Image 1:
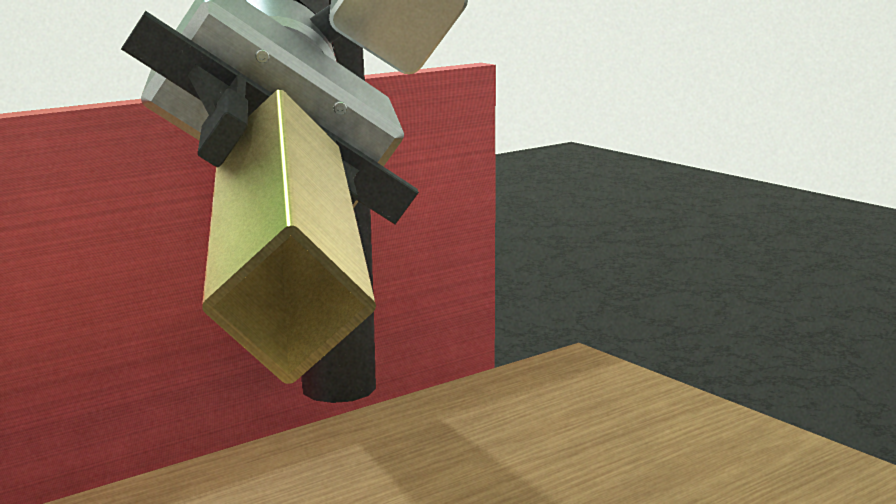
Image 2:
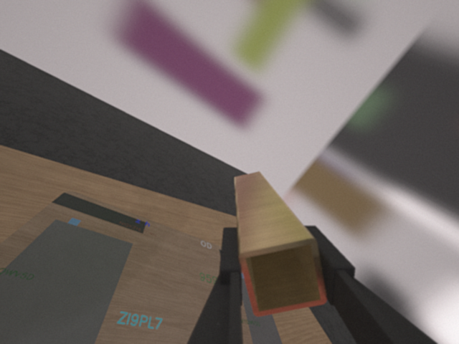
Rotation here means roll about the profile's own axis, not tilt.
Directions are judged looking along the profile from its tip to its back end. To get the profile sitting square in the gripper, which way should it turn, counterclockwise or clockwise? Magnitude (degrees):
counterclockwise, 12°
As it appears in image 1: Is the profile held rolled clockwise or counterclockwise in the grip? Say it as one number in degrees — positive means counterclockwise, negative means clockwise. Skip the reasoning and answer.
-12
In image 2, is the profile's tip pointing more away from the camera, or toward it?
away
